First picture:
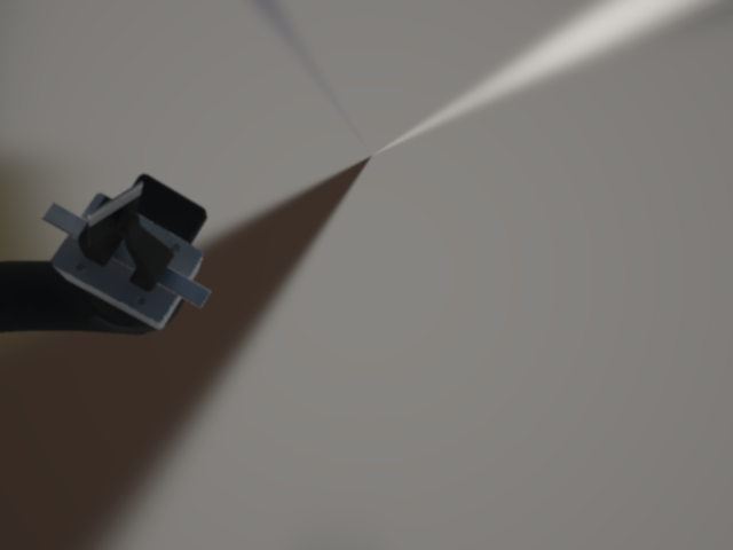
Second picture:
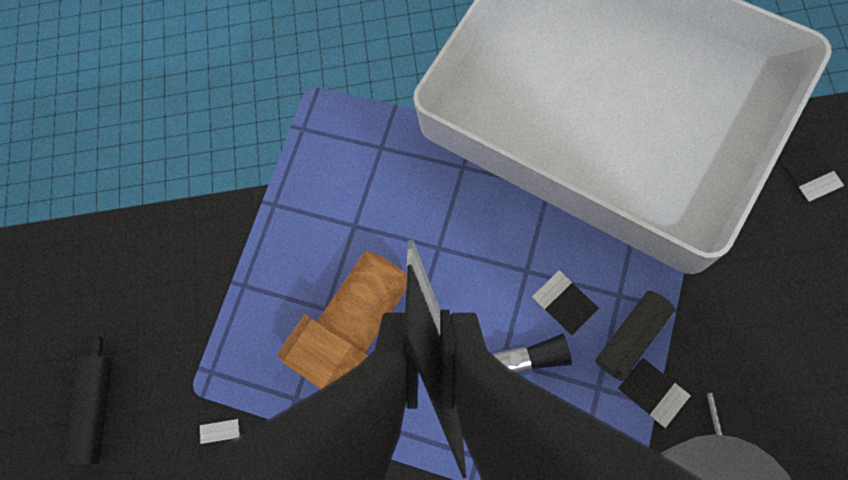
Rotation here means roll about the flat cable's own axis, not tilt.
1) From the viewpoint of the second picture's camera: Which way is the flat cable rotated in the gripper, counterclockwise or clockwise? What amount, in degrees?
19.5 degrees counterclockwise

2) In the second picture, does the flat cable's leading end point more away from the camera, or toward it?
away

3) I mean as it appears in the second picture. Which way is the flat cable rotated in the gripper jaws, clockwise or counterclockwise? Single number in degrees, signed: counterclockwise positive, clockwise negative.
19.5
